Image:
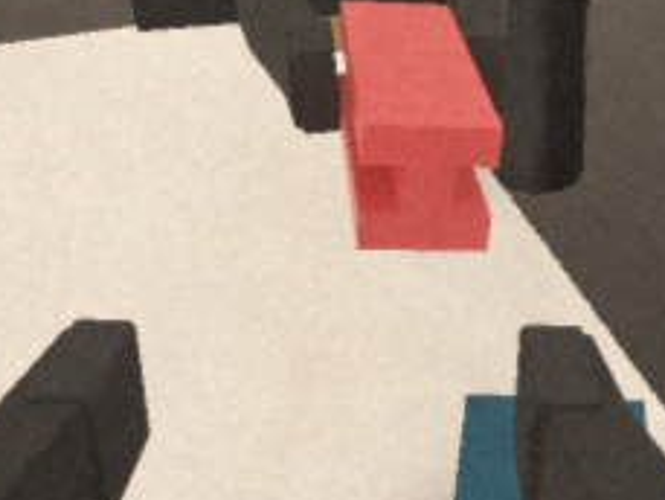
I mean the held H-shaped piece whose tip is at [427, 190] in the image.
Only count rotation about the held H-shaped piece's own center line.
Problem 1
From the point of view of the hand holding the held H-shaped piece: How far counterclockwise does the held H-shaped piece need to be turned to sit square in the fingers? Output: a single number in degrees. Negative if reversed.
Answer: -7
